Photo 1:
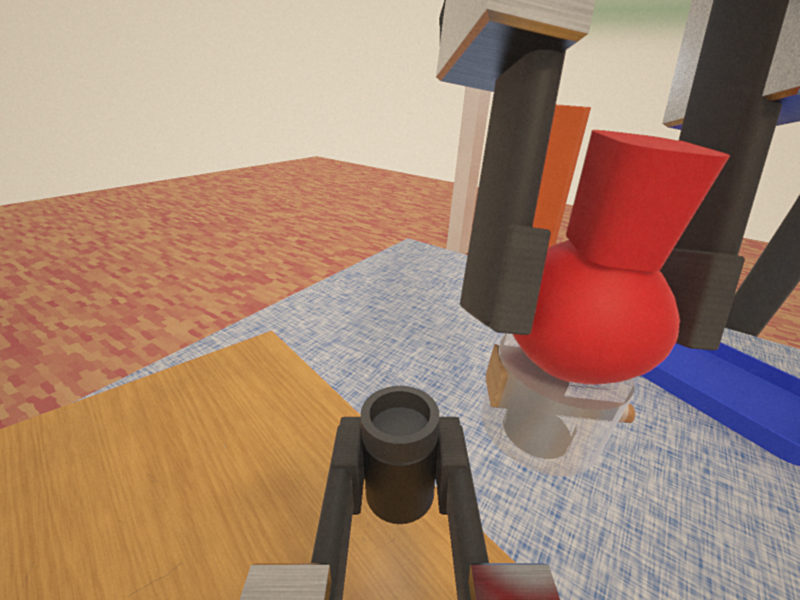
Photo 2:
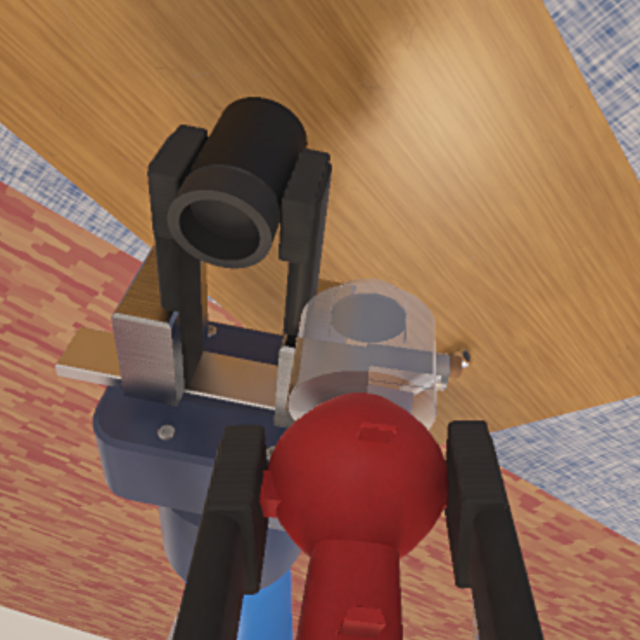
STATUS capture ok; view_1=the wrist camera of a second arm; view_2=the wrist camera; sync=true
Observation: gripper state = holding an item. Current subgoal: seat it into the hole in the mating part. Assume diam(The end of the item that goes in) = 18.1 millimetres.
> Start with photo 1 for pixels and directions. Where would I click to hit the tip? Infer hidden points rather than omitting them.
[531, 442]
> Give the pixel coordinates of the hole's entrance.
[399, 412]
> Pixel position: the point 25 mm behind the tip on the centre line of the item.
[558, 375]
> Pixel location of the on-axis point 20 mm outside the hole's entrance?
[399, 360]
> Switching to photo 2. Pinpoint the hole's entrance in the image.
[219, 231]
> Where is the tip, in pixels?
[369, 301]
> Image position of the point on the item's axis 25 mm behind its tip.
[363, 392]
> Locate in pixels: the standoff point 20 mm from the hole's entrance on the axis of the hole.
[190, 295]
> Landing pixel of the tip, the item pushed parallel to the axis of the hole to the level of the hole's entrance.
[370, 297]
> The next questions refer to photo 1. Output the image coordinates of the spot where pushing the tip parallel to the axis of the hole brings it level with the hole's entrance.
[530, 444]
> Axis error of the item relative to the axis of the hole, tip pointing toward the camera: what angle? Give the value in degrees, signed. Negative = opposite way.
-1
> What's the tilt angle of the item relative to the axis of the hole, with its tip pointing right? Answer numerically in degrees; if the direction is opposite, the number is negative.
-6
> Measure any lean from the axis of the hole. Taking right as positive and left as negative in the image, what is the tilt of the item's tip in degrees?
-6°
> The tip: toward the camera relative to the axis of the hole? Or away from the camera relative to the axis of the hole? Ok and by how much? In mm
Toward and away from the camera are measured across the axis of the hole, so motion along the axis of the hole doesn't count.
Toward, 4.4 mm
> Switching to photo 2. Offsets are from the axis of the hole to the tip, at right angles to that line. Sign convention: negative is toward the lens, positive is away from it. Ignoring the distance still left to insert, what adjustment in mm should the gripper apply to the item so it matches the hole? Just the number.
-6.9
